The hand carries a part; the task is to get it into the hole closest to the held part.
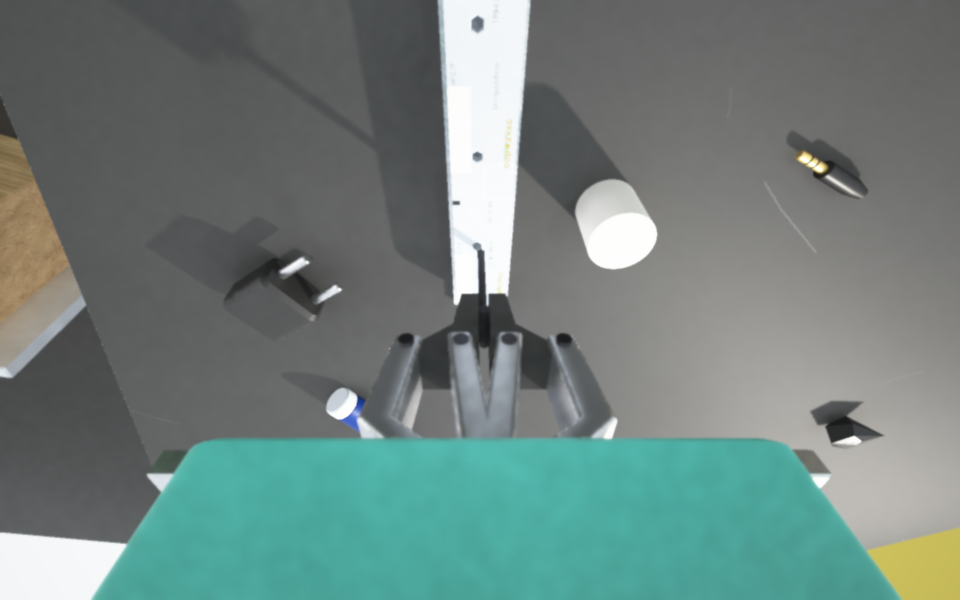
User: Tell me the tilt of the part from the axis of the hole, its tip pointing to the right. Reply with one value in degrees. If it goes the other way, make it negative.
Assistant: -0.7
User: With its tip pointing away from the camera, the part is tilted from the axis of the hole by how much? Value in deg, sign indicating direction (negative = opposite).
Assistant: -2.8
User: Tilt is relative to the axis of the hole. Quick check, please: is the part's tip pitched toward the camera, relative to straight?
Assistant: Yes
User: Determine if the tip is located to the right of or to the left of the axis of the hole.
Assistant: Right
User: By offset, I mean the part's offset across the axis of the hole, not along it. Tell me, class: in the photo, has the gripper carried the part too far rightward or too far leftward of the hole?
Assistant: It has carried it too far rightward.
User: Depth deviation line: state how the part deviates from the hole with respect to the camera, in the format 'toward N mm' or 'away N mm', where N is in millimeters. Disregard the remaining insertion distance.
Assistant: away 1 mm
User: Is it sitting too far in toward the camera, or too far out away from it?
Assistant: Too far out away from it
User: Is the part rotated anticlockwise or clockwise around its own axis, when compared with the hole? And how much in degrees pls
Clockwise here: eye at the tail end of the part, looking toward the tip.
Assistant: Hard to tell from this view: probably between 17.0 degrees clockwise and 16.0 degrees anticlockwise. A closer look or another angle would help.
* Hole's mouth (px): x=476, y=246
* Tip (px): x=480, y=251
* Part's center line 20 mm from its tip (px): x=482, y=287
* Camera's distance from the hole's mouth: 15.5 cm
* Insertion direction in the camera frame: [0.00, -0.70, 0.71]
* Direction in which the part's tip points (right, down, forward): [-0.01, -0.73, 0.68]
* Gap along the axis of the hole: 2 mm
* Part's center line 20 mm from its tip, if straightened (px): x=481, y=285
